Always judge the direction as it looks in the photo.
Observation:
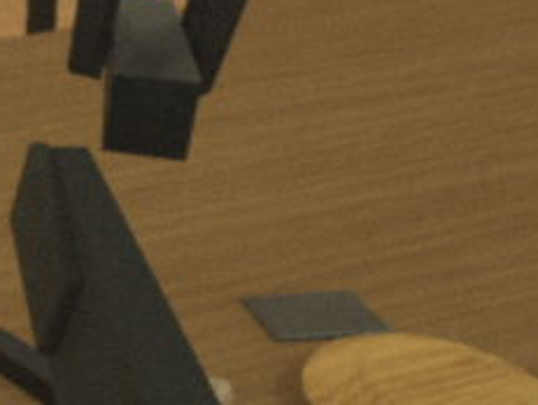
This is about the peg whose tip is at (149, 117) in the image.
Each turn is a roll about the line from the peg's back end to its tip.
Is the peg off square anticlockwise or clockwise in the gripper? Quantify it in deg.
Anticlockwise, 4.6°

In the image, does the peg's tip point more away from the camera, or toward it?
Toward
